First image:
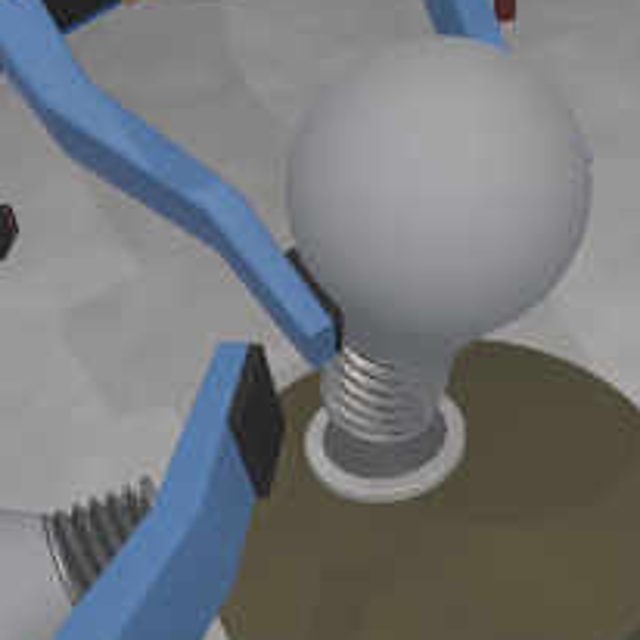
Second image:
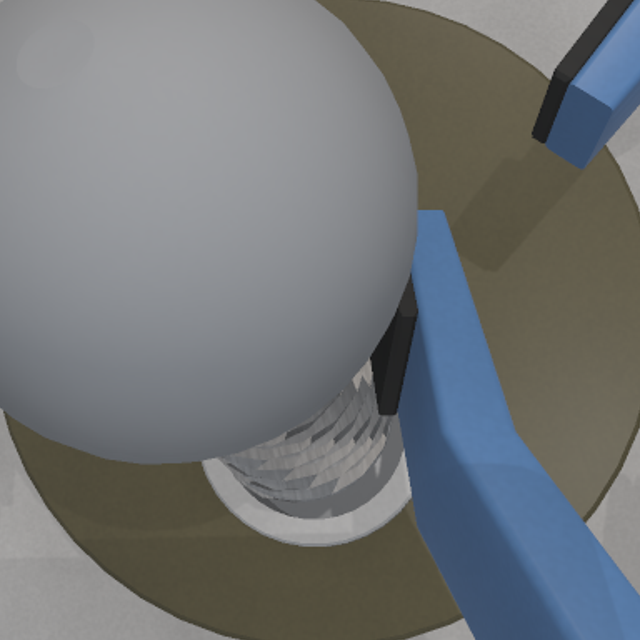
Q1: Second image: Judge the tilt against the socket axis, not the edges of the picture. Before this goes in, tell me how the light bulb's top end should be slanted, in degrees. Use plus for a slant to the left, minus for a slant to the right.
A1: -9°

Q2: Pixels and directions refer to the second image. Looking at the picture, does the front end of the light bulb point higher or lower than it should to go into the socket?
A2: lower

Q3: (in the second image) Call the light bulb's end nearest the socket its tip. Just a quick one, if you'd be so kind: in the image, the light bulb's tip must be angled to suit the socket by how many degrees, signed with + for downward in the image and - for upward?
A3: -16°

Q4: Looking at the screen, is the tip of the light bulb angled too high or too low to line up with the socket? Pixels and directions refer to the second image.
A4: Too low
